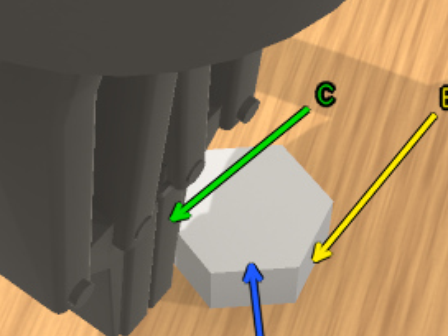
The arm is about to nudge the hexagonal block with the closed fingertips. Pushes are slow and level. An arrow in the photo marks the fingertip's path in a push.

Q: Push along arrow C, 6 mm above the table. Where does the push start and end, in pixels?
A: From (306, 109) to (173, 218)

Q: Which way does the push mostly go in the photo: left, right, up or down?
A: left

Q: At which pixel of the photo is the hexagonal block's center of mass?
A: (246, 226)

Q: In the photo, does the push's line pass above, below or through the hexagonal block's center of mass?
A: Above it

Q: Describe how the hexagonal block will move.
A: It slides, and turns counterclockwise by about 50° (seen from above).
